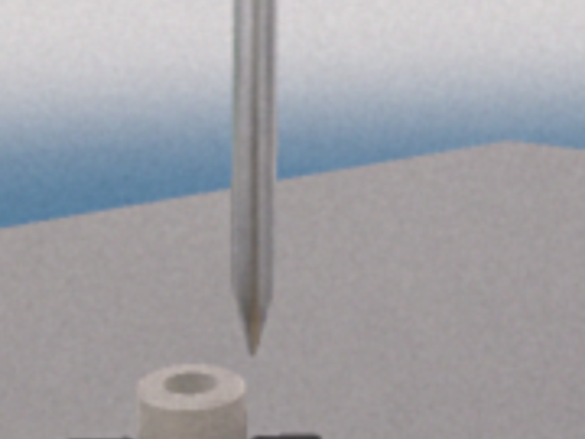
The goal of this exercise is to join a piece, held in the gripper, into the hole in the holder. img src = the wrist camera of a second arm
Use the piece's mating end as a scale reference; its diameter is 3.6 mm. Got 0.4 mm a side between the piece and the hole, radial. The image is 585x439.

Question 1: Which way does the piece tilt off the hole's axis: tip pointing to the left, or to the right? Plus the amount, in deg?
2 deg left

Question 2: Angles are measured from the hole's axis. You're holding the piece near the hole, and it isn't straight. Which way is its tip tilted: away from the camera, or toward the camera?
toward

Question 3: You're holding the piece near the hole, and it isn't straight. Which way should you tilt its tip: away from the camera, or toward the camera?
away

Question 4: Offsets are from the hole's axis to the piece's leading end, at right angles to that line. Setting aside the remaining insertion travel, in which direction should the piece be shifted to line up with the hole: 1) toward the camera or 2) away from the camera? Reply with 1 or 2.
1

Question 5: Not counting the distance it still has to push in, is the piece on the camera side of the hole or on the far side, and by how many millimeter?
On the far side, 3 mm.

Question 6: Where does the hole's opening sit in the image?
(190, 383)

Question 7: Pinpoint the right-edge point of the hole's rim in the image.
(218, 382)

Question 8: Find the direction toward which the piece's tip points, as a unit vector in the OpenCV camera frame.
[-0.01, 0.99, 0.10]

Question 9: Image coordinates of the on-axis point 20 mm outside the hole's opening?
(183, 136)

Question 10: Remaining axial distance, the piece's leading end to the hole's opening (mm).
1 mm

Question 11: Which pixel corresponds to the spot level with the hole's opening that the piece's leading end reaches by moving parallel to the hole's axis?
(252, 368)

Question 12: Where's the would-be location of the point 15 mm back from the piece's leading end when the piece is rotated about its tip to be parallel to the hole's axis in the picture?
(249, 173)

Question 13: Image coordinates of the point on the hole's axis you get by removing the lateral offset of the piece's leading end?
(190, 370)

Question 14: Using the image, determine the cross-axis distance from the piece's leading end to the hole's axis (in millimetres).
6
